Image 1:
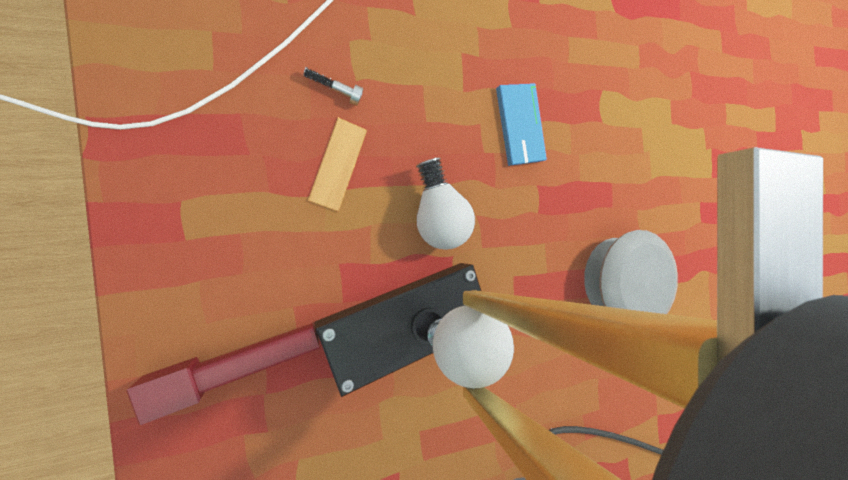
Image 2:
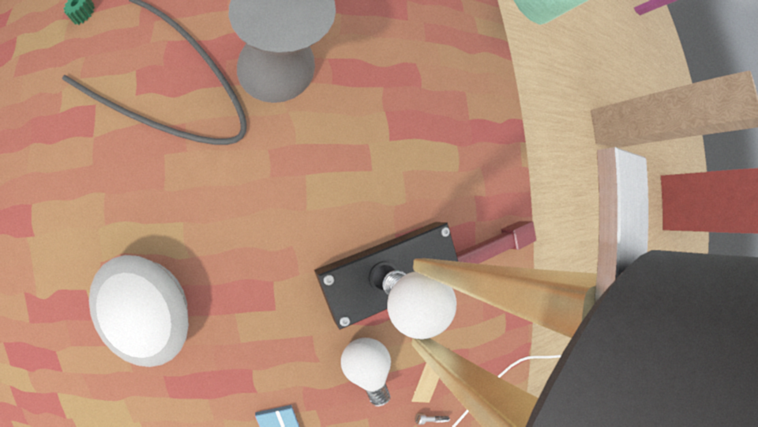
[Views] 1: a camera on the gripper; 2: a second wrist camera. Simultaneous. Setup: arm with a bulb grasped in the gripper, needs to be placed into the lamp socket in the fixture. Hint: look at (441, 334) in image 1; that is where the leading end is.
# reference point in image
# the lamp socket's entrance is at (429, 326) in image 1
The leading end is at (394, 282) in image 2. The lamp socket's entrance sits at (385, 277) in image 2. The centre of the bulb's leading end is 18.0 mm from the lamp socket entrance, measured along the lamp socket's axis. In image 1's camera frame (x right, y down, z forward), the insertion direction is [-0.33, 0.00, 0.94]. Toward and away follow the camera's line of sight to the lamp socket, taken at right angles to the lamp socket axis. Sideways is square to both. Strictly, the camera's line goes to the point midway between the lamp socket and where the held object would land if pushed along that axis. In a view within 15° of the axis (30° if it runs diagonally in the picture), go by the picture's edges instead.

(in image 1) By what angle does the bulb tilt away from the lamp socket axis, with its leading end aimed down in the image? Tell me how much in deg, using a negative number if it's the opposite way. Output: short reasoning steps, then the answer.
Leading end at (441, 334)
50 mm back along its center line: (485, 349)
If it were straight, that would be at (485, 363)
The difference has a component of 13.3 px up in the image
At about 2.35 px/mm, that's 13.3 / 2.35 = 5.7 mm
Its back end leans asin(5.7 / 50) = 7° that way, so its leading end points down in the image
Answer: 7
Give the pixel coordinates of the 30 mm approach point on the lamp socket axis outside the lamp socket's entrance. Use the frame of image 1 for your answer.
(449, 339)
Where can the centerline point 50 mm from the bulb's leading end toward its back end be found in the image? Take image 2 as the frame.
(432, 313)
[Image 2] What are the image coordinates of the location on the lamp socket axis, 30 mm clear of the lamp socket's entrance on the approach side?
(402, 286)
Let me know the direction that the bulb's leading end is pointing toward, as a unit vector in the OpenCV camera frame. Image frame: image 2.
[-0.33, -0.11, 0.94]
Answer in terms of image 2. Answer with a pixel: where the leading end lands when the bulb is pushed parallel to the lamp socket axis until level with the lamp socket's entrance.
(384, 277)
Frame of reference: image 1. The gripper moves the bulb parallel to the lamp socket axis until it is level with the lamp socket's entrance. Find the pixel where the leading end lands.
(429, 326)
